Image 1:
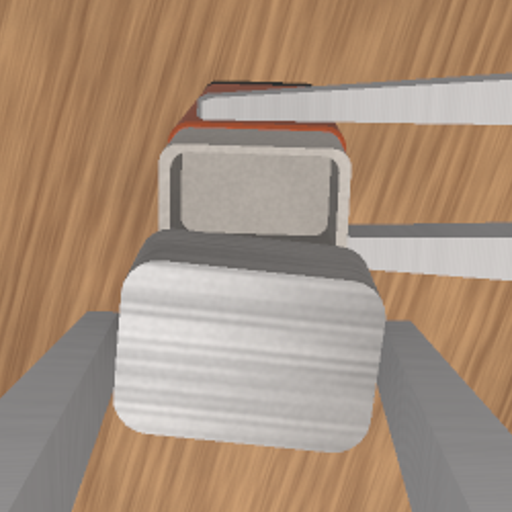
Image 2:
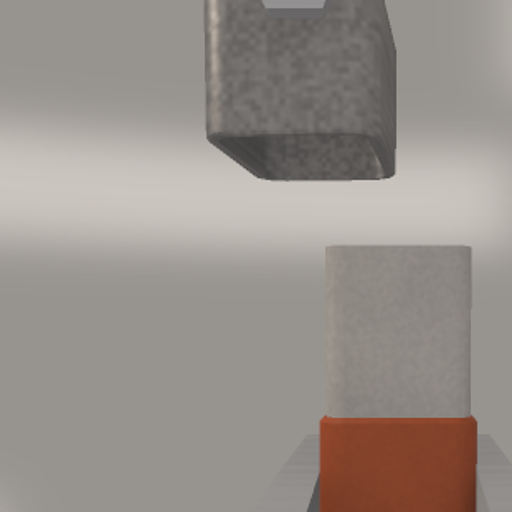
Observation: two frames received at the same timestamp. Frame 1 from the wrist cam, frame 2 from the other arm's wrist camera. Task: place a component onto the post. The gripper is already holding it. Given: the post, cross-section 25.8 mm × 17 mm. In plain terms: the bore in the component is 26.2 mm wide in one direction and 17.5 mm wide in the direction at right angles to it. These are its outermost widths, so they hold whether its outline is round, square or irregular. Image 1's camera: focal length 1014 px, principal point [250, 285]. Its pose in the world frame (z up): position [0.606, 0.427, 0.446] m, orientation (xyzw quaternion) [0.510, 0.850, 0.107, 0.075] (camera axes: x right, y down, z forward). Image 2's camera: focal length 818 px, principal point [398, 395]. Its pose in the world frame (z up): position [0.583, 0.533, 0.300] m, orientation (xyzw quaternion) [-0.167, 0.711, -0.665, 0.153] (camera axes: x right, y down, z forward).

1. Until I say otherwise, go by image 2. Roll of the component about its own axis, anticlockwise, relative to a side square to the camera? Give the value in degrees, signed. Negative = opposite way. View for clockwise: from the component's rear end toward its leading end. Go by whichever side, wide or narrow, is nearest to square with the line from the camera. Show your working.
Across its leading end, its midline runs from [232, 161] to [389, 159]
Square to the camera, that would run from [230, 158] to [389, 162]
So it's rolled about 10° clockwise
Final answer: -10
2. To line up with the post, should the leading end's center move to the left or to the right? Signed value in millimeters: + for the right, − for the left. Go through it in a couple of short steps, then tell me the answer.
Leading end at [310, 160], post at [398, 256]
Gap along the axis ≈ 12.2 mm
Pushed straight on, it lands at [311, 256]
Its miss has a component of 87.1 px to the left
Scale that way ≈ 7.76 px/mm
Offset = 87.1 / 7.76 = 11.2 mm
Final answer: +11.2
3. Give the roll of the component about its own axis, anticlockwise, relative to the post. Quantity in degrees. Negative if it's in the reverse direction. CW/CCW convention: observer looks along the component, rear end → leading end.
-4
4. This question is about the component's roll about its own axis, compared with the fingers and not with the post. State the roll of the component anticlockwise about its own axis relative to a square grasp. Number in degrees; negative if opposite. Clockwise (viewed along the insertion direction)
-4
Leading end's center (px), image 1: [249, 314]
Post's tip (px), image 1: [253, 209]
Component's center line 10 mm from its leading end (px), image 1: [248, 339]
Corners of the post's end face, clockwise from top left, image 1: [158, 143], [352, 149], [345, 273], [158, 267]
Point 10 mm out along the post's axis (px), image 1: [252, 224]
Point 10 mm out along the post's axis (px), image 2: [398, 177]
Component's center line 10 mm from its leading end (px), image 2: [309, 80]
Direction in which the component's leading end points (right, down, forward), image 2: [0.00, 1.00, 0.08]
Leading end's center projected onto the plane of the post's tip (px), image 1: [250, 289]
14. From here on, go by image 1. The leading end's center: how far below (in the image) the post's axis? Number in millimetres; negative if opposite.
+11.2
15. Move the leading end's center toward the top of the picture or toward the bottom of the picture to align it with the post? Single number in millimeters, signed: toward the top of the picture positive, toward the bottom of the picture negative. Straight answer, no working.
+11.2
